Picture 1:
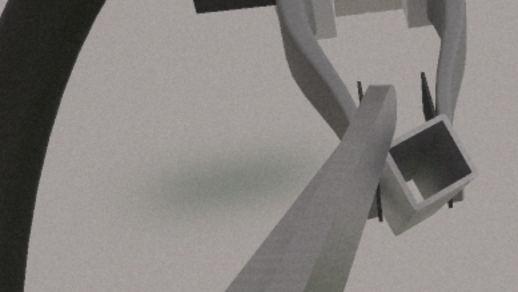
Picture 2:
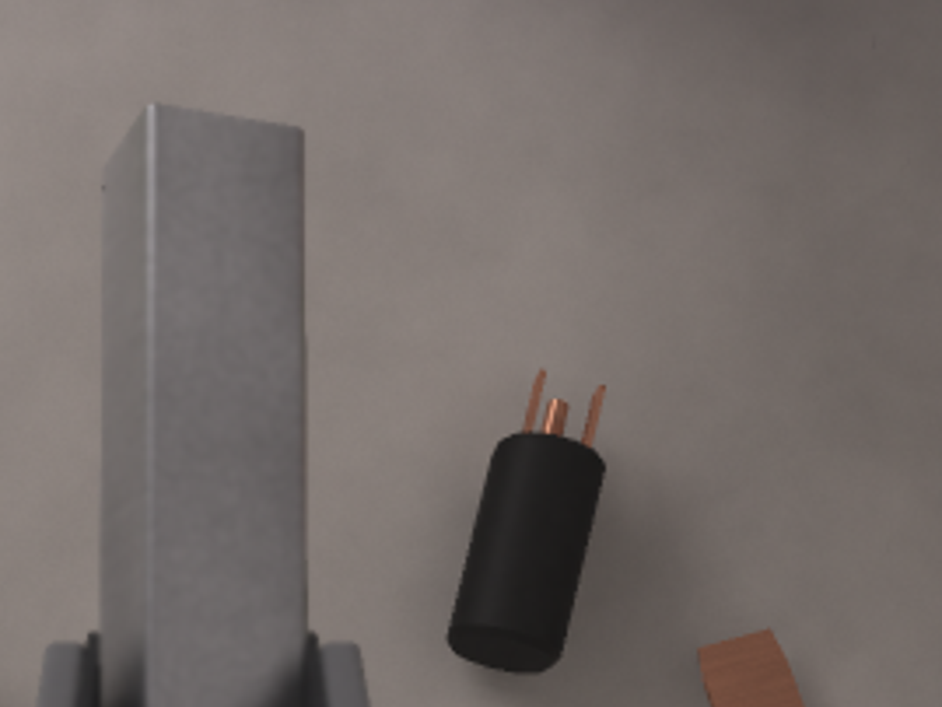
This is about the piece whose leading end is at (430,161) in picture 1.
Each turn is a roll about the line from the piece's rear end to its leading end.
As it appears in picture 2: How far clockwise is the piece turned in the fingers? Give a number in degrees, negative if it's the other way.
+19.5

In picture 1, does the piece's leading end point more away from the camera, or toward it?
toward

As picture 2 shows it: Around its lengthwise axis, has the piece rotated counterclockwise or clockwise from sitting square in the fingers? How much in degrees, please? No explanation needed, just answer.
19.5 degrees clockwise

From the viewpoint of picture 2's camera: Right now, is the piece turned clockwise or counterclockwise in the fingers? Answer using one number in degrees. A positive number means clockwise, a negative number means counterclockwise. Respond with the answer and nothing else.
+19.5
